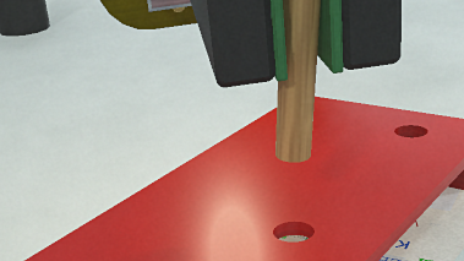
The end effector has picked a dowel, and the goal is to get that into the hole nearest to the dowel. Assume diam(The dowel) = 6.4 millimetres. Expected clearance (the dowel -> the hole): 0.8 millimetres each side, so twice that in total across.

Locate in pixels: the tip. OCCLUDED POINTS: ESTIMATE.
(293,154)
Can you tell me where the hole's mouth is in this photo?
(293,231)
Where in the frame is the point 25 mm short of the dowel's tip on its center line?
(300,13)
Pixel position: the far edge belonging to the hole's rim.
(293,221)
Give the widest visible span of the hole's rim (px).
41 px
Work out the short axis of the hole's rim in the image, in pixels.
20 px
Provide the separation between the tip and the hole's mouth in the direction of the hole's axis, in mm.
16.1 mm
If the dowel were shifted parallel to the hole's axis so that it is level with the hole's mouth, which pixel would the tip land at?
(295,232)
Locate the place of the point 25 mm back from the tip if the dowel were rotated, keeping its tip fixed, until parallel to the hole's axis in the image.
(289,12)
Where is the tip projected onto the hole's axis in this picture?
(291,153)
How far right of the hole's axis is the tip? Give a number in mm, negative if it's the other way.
0.3
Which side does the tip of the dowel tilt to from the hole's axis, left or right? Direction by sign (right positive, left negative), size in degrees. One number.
-4.0
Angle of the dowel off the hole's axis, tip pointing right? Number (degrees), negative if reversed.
-4.0
